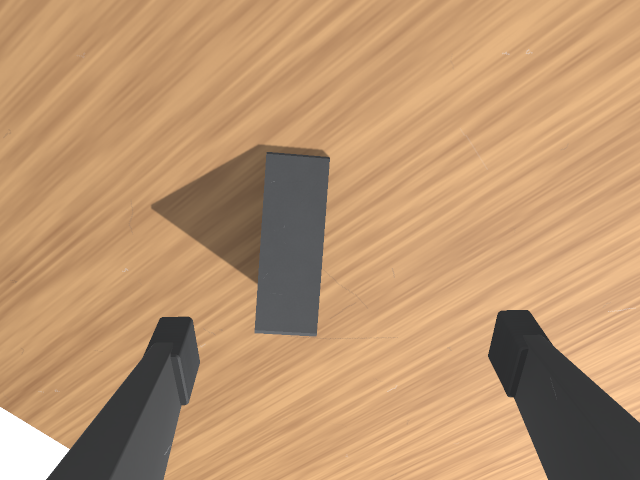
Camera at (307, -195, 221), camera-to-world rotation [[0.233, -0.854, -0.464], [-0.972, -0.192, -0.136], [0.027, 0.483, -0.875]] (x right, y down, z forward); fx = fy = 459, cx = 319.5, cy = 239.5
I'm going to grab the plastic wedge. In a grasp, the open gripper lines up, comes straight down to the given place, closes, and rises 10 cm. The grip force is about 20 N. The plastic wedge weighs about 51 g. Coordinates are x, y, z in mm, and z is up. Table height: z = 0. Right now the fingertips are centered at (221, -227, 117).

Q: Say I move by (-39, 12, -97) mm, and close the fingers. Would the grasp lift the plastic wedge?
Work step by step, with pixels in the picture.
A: Open fingertips: (204, 267) and (373, 264)
Their height above the table: 20 mm
Way in: clear.
The fingers overlap it by 13 mm from their tips.
Width at the pads: 32 mm
Once gripped, the pads press on it about 5° from head-on.
Weight: about 51 g
Center of mass: (290, 258), 1 mm horizontally from the middle of where it's gripped
The pads can hold that.
Answer: Yes.
